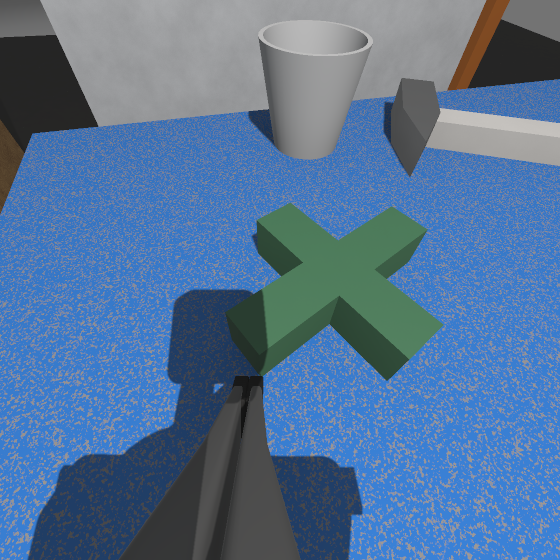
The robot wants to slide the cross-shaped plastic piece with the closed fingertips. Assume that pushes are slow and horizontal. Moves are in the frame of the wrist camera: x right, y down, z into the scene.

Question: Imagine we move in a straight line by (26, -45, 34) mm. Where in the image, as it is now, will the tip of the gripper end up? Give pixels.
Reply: (302, 288)

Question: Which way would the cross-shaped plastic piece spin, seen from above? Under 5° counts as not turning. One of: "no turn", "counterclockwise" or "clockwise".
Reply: clockwise
